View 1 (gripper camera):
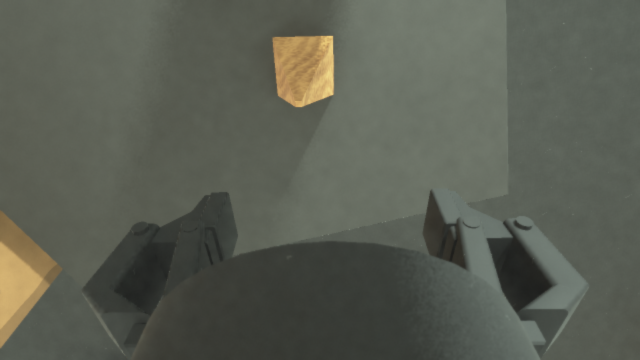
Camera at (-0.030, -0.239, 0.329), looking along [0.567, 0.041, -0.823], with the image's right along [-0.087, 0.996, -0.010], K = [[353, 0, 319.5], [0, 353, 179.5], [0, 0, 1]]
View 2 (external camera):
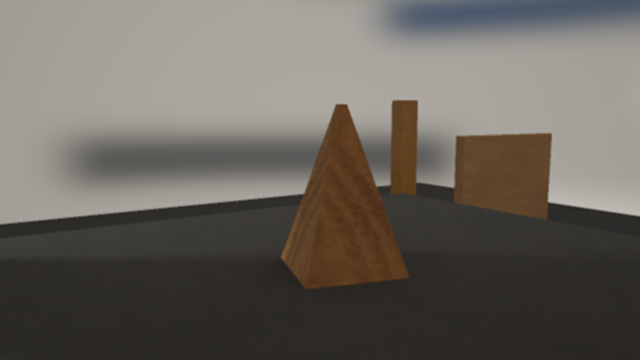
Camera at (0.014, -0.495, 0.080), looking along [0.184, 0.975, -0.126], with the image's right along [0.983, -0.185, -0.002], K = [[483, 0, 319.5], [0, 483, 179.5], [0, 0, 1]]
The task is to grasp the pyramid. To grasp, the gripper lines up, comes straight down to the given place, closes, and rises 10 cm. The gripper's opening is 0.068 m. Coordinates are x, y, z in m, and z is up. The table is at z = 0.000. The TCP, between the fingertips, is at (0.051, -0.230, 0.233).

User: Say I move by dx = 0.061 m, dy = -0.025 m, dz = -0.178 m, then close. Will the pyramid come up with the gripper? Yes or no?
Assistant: No

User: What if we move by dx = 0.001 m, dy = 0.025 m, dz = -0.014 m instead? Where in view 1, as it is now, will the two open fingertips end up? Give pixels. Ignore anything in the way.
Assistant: (305, 199) and (480, 196)

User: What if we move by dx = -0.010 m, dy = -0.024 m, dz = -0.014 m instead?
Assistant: (175, 166) and (359, 163)

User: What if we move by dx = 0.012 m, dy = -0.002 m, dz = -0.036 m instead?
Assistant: (246, 183) and (395, 181)

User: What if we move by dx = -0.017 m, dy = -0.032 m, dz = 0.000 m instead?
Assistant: (132, 167) and (341, 163)

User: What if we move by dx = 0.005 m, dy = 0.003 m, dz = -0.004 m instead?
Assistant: (244, 218) and (426, 216)

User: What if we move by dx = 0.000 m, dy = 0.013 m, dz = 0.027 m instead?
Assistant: (258, 277) and (490, 275)

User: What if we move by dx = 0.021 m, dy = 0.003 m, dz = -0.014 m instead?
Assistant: (251, 231) and (413, 229)

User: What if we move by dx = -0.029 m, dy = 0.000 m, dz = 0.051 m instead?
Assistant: (169, 273) and (531, 269)
